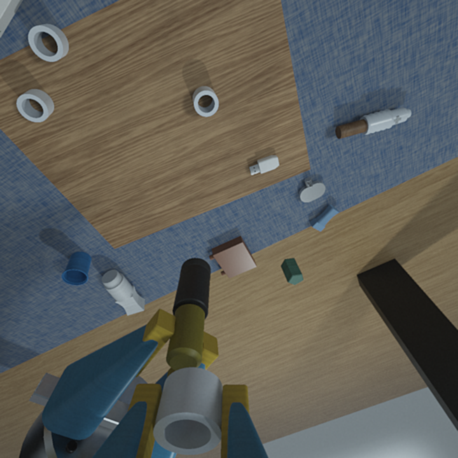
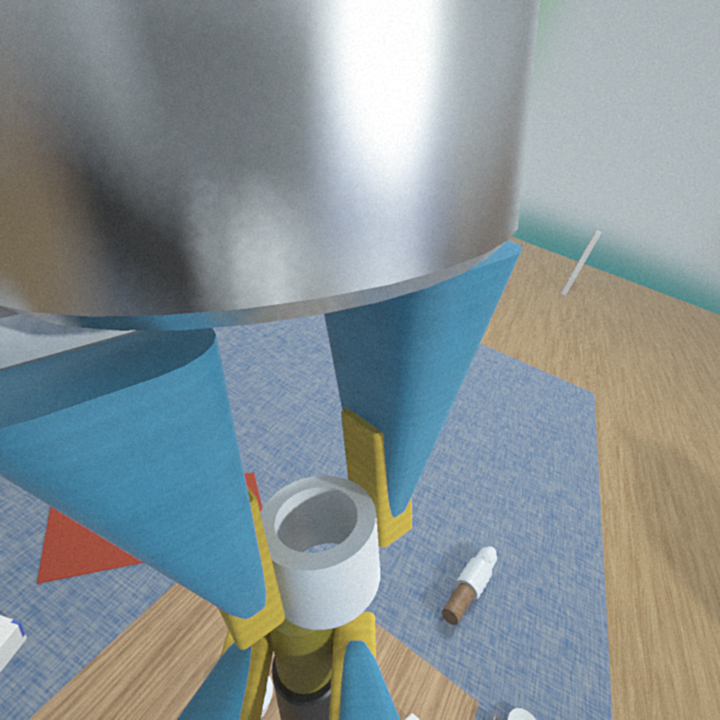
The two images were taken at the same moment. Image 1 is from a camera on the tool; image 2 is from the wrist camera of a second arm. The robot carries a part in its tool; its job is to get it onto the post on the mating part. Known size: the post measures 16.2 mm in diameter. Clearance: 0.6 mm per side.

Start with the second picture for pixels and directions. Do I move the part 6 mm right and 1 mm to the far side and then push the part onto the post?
No. That move goes the wrong way. Swing the part's back end 3° right and 3° to the near side, pivoting on its leading end. Shift the part 6 mm left and 1 mm to the far side. Then slide it straight on.
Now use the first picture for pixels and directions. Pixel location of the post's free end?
(183, 363)
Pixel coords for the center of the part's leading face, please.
(193, 387)
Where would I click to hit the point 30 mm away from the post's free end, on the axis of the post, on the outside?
(173, 440)
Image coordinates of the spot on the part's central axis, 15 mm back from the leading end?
(188, 424)
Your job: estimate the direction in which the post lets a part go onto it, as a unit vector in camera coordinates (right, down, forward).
[-0.02, -0.47, 0.88]
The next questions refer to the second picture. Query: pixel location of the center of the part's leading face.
(325, 575)
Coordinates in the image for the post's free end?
(299, 596)
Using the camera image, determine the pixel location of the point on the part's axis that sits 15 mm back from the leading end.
(318, 529)
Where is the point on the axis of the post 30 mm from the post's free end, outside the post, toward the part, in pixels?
(289, 508)
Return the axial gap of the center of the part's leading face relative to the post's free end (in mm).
8 mm
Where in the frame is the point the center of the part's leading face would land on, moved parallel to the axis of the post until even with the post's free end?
(327, 597)
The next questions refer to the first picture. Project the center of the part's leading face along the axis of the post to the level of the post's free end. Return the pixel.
(195, 369)
